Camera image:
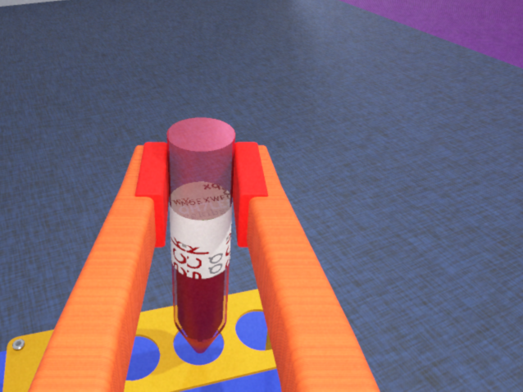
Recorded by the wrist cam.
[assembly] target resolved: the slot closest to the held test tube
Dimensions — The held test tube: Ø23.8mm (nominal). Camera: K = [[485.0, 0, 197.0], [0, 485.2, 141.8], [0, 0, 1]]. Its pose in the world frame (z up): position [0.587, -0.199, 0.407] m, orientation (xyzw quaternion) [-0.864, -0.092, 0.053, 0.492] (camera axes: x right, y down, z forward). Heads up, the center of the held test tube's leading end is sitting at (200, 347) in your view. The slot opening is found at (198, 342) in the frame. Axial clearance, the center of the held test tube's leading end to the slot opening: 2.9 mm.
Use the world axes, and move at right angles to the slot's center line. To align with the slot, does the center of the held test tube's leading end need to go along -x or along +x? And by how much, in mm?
-x, 1.7 mm

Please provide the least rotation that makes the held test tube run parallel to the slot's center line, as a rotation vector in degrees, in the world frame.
[0, 0, 0]
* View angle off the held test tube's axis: 36 degrees

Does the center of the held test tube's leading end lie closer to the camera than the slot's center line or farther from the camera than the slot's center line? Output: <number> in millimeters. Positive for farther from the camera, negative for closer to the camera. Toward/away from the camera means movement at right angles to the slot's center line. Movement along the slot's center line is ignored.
-5.3

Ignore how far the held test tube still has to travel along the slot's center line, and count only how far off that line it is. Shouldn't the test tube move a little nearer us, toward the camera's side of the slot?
No

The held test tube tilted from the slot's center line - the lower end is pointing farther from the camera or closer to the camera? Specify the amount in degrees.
0 degrees

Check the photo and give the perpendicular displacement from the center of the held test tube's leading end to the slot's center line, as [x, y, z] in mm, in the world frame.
[-1.7, 5.0, 0.0]
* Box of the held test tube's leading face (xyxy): [193, 342, 206, 353]
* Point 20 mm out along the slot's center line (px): (198, 314)
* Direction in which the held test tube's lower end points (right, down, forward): [0.00, 0.86, 0.51]
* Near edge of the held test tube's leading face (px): (200, 353)
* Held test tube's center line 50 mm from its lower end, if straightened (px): (200, 270)

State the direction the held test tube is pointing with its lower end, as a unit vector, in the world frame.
[0.00, 0.00, -1.00]
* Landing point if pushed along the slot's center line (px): (200, 351)
